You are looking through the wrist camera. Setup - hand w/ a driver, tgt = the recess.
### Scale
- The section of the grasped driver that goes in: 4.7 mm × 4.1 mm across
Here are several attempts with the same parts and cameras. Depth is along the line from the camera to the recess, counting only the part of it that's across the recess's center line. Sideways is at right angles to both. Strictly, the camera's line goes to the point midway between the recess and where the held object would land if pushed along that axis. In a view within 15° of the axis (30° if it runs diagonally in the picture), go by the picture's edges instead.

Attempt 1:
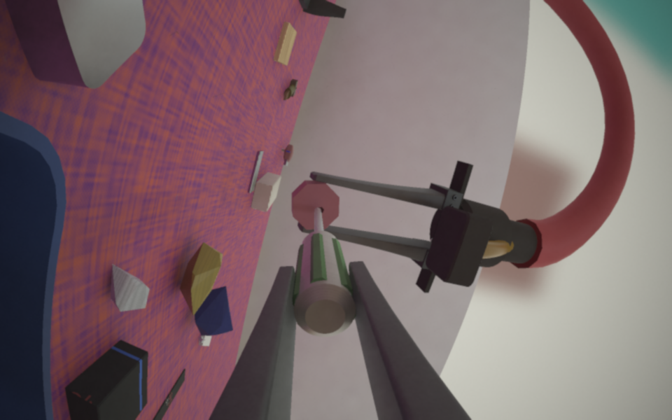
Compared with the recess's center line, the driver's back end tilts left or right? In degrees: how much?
left, 4°

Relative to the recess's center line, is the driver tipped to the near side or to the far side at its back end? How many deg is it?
near side, 7°

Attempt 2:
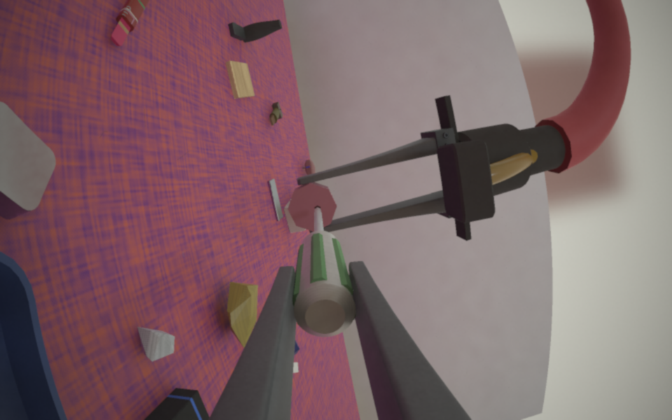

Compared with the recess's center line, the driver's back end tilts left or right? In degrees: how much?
0°

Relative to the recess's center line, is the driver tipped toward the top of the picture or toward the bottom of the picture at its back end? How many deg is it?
0°

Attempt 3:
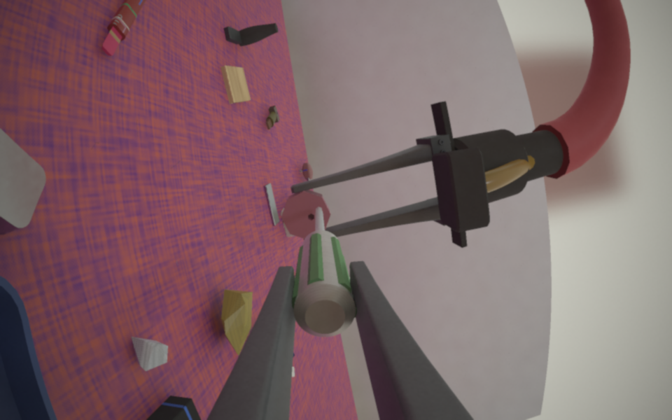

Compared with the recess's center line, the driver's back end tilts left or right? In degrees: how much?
0°

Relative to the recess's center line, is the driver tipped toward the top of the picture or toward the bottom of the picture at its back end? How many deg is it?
0°

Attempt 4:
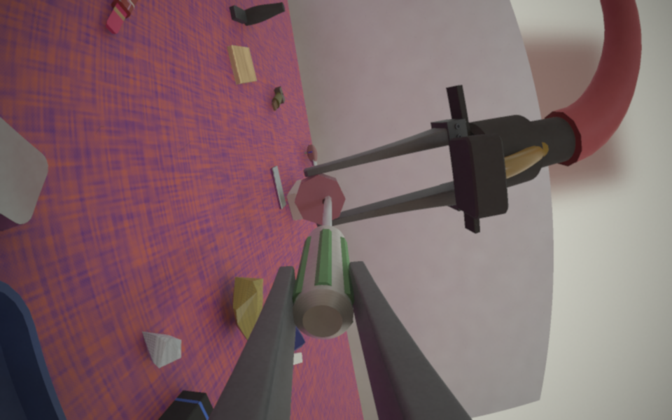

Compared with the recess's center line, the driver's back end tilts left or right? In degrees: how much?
left, 3°

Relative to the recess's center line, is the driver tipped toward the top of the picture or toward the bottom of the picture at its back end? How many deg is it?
0°
